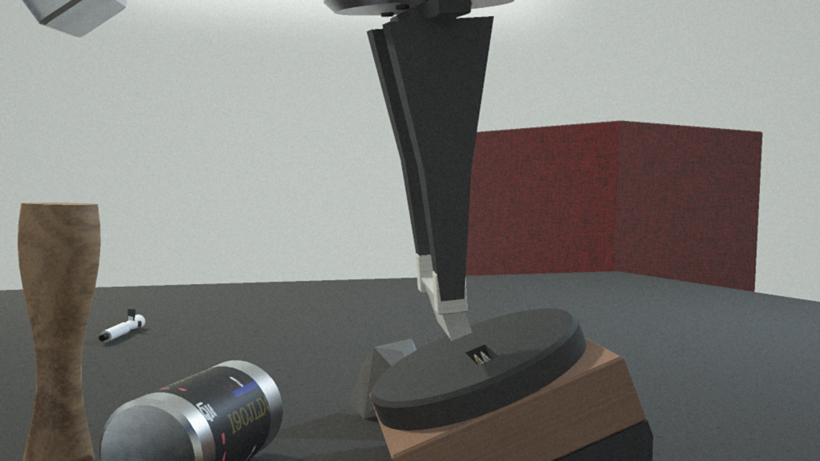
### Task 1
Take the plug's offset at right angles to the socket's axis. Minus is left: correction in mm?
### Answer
6 mm

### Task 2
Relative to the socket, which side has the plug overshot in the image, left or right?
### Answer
Left

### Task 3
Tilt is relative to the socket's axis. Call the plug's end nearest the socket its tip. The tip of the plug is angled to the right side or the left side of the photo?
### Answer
It is angled to the left side.

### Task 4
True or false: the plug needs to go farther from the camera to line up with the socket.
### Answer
True

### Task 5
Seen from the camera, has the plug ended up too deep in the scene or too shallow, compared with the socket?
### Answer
Too shallow

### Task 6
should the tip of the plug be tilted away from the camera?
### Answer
no
